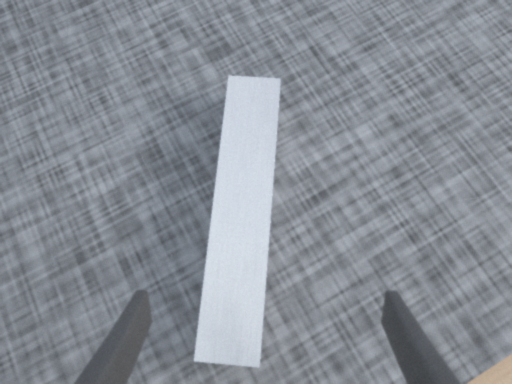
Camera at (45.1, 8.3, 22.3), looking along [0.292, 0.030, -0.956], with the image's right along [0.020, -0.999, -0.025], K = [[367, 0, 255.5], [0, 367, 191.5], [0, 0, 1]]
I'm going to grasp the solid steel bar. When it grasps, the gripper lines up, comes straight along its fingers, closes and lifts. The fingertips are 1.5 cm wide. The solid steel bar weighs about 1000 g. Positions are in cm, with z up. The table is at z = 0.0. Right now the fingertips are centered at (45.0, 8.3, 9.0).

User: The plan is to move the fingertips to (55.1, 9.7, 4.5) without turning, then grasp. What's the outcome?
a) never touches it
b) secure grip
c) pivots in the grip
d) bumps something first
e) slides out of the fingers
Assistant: a

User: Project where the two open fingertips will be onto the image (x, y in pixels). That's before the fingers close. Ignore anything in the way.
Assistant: (167, 112) and (315, 110)

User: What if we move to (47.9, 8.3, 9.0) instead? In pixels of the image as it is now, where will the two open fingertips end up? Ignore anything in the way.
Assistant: (158, 225) and (376, 225)

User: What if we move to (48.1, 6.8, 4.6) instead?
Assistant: (213, 239) and (380, 239)

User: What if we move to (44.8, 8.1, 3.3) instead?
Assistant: (187, 309) and (351, 310)
